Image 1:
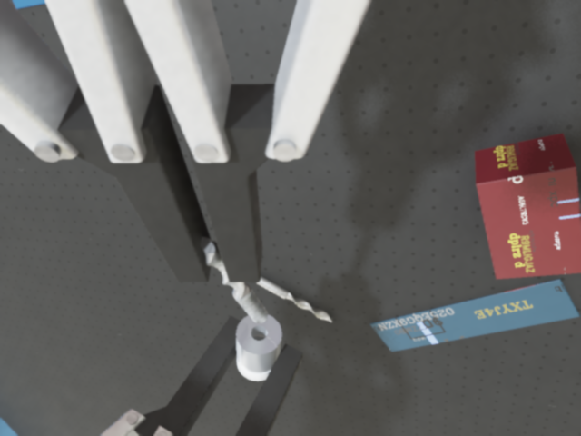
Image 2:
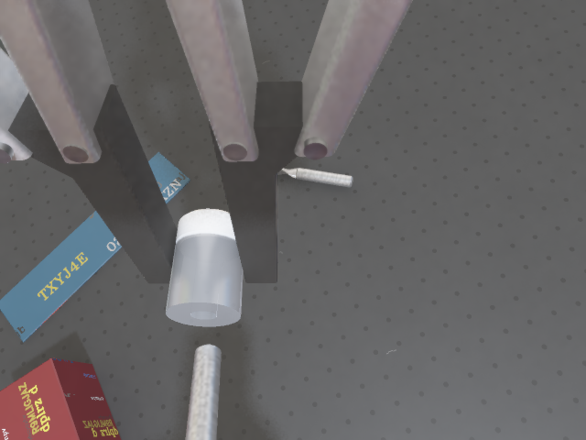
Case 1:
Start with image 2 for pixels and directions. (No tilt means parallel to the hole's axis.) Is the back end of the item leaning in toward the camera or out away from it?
toward

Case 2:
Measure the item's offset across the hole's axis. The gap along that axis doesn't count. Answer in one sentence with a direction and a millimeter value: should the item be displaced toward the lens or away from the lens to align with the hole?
It should be displaced 2.9 mm toward the lens.

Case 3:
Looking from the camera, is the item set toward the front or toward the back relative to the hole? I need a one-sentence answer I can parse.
It is set toward the back.

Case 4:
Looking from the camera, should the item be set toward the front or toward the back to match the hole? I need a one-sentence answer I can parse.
It should be set toward the front.

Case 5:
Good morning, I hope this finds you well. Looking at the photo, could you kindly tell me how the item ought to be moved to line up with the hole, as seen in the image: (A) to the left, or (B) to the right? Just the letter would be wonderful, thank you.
A
